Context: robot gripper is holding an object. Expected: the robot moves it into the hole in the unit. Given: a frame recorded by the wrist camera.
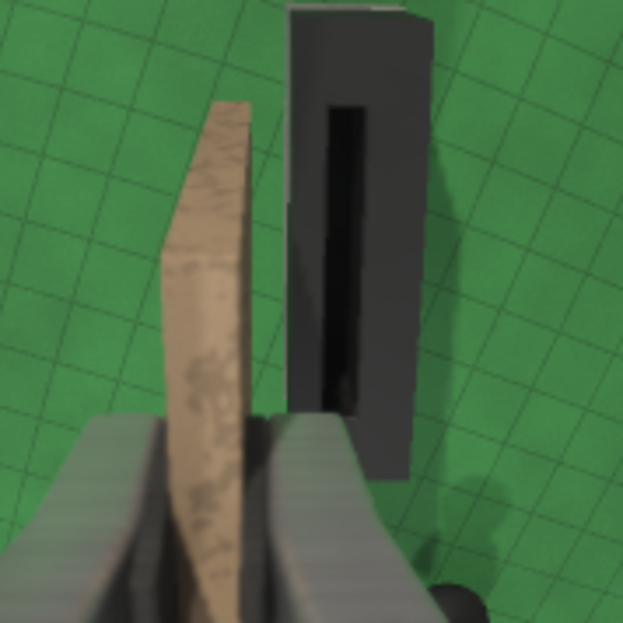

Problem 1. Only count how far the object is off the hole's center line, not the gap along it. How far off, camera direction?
4.4 mm too close to the camera.

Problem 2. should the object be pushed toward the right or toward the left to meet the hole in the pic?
toward the right
